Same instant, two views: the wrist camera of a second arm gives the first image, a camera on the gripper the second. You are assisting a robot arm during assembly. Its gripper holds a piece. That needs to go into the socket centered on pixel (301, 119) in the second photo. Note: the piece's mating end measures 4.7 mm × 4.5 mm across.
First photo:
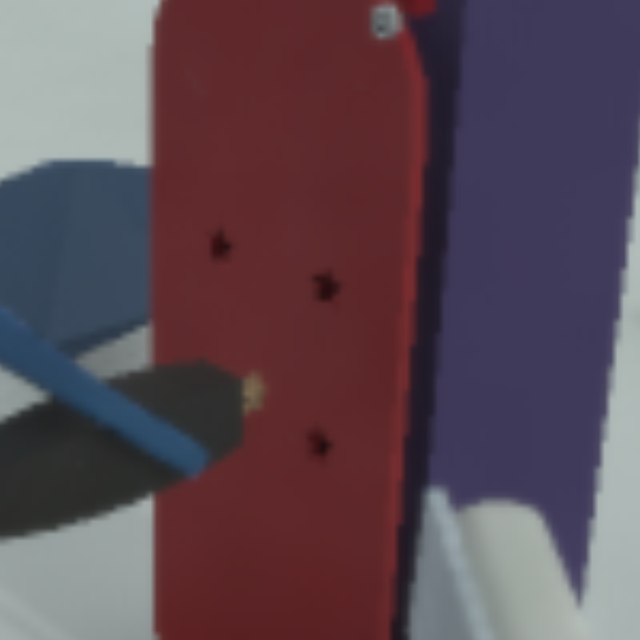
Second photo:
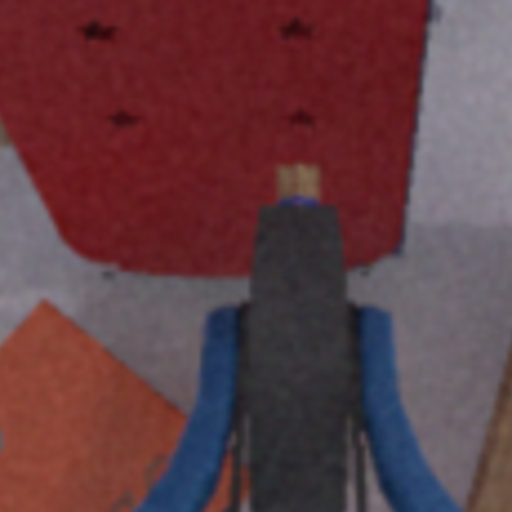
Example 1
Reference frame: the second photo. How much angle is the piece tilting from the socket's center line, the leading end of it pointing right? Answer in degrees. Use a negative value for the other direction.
0
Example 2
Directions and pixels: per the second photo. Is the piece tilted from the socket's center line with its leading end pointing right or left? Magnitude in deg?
0°
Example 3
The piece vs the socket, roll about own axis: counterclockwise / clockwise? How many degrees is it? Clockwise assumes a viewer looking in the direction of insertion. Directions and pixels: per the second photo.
Can't tell exactly from this view: somewhere between 25° clockwise and 26° counterclockwise. I'd look again from closer, or from another side.
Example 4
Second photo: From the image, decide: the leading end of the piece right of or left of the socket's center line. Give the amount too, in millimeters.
left, 0.3 mm
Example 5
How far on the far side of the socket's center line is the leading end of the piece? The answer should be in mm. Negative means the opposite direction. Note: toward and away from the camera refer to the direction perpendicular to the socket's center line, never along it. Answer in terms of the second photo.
-12.0
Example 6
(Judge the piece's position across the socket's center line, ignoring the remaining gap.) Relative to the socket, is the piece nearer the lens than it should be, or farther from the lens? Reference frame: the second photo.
Nearer
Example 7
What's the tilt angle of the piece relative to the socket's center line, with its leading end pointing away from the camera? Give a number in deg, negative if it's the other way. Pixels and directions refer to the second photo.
-2
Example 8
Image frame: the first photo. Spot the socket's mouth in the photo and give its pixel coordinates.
(318, 445)
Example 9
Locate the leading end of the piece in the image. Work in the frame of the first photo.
(256, 389)
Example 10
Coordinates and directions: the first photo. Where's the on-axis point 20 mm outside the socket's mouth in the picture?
(211, 483)
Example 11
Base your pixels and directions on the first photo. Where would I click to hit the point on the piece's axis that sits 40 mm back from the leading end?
(18, 477)
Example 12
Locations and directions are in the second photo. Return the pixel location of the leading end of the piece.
(298, 170)
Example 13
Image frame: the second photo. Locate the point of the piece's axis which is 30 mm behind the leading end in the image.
(298, 419)
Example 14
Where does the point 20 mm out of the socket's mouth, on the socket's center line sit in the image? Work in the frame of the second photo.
(300, 266)
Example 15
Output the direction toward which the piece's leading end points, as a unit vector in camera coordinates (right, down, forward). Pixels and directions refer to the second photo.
[0.00, -0.95, 0.31]
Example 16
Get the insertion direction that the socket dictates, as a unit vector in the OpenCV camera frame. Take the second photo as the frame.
[0.00, -0.94, 0.34]
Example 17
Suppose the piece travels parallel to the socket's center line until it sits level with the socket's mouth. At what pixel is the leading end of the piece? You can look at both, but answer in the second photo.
(298, 77)
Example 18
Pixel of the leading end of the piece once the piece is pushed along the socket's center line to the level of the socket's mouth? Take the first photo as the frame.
(322, 367)
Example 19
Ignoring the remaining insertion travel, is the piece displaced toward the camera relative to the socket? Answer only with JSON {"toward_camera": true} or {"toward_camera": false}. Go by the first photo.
{"toward_camera": true}
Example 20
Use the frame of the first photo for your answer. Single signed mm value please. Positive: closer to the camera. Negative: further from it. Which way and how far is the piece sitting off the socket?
6.2
